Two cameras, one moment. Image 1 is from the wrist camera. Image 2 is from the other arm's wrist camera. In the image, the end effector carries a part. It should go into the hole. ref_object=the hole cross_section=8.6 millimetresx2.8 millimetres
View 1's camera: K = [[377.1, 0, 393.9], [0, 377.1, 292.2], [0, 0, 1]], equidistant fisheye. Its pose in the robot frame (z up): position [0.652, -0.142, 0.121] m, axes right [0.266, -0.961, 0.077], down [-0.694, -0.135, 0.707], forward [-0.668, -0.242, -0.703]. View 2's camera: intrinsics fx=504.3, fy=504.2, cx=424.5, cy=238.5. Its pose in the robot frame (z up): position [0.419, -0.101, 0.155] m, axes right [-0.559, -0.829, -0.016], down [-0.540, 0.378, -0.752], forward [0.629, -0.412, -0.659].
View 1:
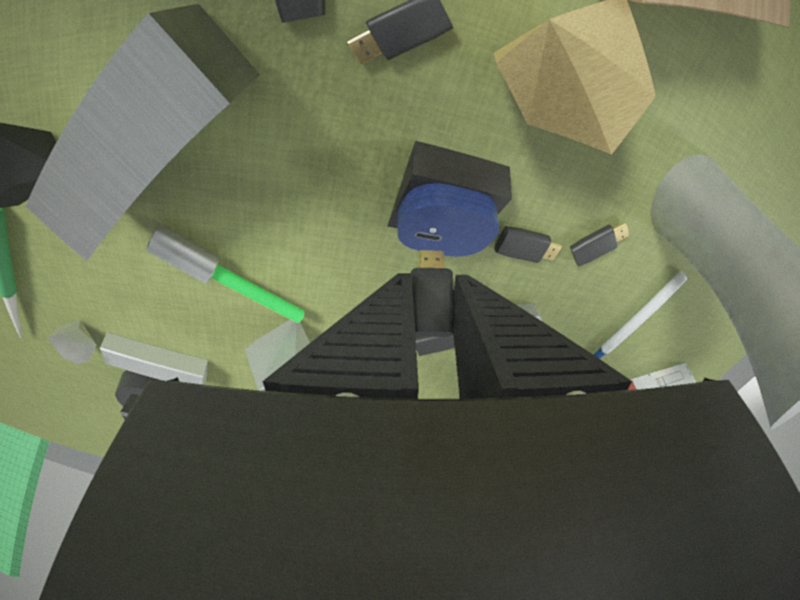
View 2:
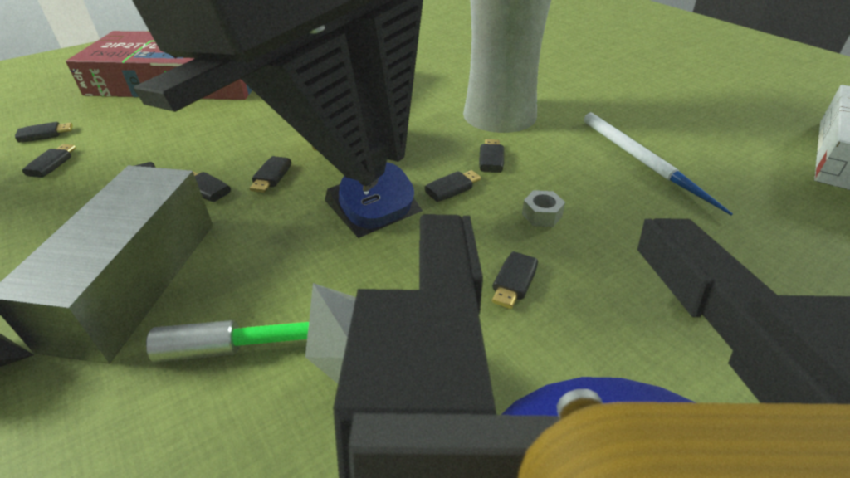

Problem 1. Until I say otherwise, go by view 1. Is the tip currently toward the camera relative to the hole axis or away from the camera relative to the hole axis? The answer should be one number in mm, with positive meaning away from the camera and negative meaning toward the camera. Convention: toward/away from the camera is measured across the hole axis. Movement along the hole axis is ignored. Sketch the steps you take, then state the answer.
View 1: tip at [431, 251], hole at [428, 236]
View 2: tip at [370, 186], hole at [370, 199]
Let g be the gap along the axis, d the offset away from view 1's camera, and s the offset to the right in view 1
s ≈ 0.8 mm
In view 1 it looks 5.0 mm out along the axis: 0.84 g + 0.54 d = 5.0
In view 2 it looks -1.3 mm across the axis (right is positive): 0.86 d + 0.52 s = -1.3
Solving: g = 7.2 mm, d = -2.0 mm
Final answer: -2.0
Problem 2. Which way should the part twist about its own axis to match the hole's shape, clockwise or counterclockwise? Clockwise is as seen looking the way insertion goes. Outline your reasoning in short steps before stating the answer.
Across its tip, its midline runs from [418, 251] to [443, 252]
Matched to the hole, that would run from [419, 249] to [443, 254]
So it's rolled about 16° counterclockwise
Final answer: clockwise
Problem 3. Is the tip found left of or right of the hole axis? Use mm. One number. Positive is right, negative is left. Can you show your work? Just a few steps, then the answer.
Tip at [431, 251], hole at [428, 236]
Gap along the axis ≈ 7.3 mm
Pushed straight in, it lands at [430, 233]
Its miss has a component of 2.5 px right
Scale that way ≈ 3.0 px/mm
Offset = 2.5 / 3.0 = 0.8 mm
Final answer: 0.8
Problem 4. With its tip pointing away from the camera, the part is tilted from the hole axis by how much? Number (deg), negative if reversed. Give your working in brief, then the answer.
If it were straight, the part would be seen about 60° from end-on
It's seen about 60° from end-on
Its tail end leans 60 - 60 = 0°
Final answer: 0
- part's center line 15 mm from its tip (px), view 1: [432, 294]
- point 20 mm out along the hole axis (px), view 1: [429, 290]
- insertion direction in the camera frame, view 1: [0.03, -0.91, 0.41]
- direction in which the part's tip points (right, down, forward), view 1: [0.03, -0.91, 0.41]
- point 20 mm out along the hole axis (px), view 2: [375, 172]
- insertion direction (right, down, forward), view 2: [-0.19, 0.50, 0.84]
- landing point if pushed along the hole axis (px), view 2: [368, 195]
